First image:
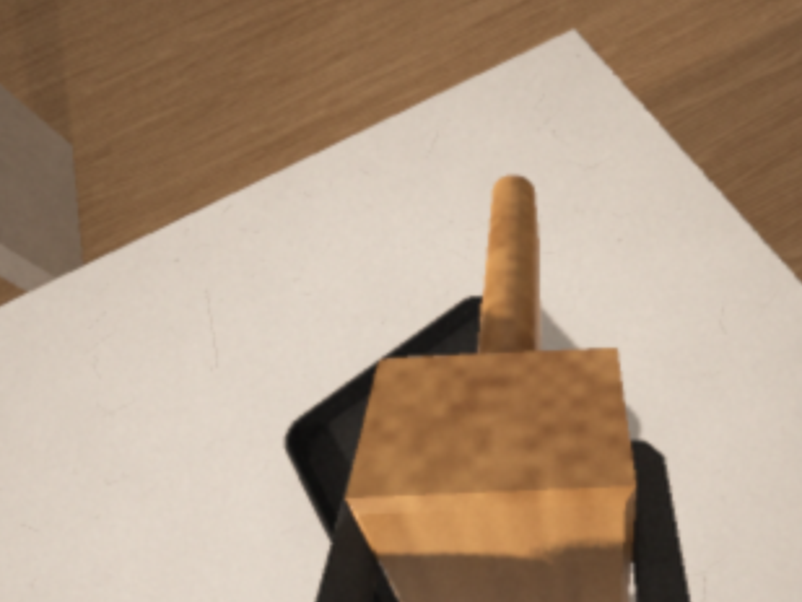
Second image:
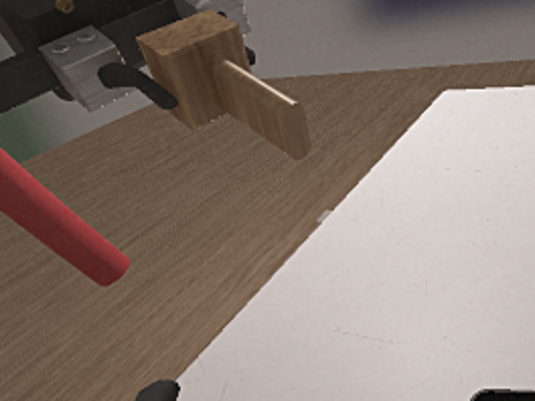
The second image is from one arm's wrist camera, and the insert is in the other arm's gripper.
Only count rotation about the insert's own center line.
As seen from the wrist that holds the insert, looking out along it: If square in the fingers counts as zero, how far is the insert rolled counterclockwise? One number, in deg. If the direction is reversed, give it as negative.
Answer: 4
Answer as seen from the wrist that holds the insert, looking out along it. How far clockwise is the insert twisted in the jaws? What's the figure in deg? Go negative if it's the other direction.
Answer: -4
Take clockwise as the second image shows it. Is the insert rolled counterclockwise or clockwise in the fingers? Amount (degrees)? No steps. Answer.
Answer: Clockwise, 4°
